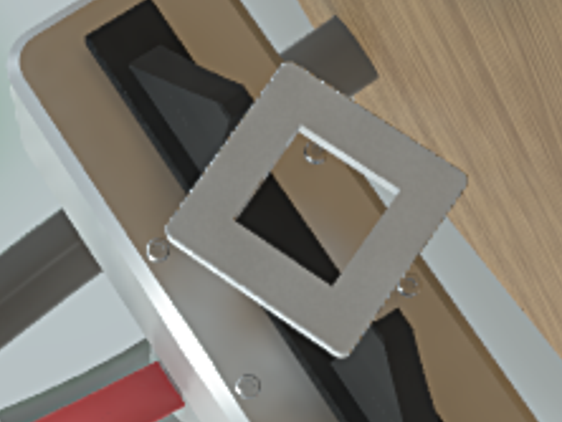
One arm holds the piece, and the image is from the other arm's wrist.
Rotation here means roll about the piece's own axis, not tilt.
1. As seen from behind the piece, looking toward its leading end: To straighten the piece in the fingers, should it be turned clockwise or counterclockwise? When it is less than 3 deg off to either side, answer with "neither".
Counterclockwise
